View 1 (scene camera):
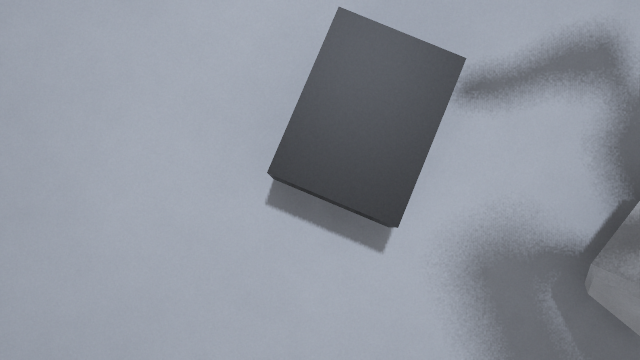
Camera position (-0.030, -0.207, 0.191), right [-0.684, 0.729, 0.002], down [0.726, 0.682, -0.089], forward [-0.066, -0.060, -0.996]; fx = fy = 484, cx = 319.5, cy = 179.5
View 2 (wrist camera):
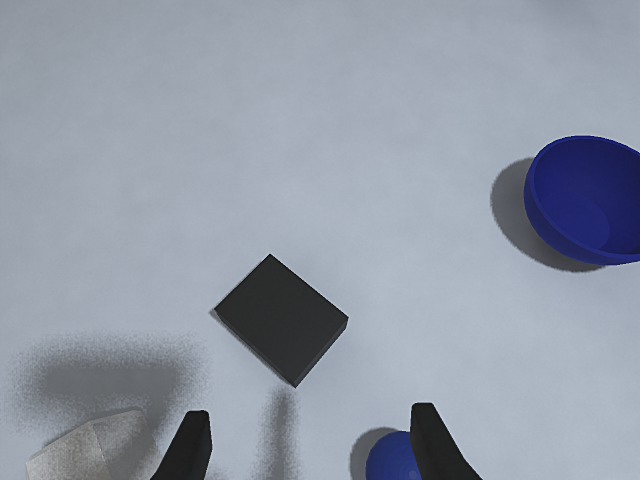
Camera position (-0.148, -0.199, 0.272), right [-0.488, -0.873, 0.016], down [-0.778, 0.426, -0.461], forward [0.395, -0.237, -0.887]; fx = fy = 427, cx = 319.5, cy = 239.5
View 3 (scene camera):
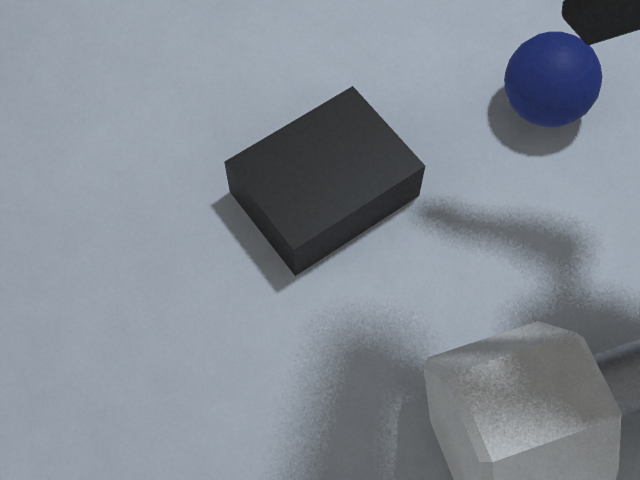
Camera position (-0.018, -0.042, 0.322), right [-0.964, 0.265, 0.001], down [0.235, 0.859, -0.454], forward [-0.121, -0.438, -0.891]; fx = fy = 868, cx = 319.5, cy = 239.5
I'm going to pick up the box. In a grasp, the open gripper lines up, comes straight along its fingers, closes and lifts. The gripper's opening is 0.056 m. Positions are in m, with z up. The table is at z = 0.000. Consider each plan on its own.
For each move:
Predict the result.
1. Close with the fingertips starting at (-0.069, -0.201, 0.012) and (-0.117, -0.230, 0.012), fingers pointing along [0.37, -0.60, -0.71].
A finger hits the box on the way in.
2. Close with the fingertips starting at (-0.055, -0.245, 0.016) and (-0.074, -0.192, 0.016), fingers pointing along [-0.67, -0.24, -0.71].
It's held firmly, and lifts cleanly.
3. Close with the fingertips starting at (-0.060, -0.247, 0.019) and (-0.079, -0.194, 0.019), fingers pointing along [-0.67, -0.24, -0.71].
It's held firmly, and lifts cleanly.
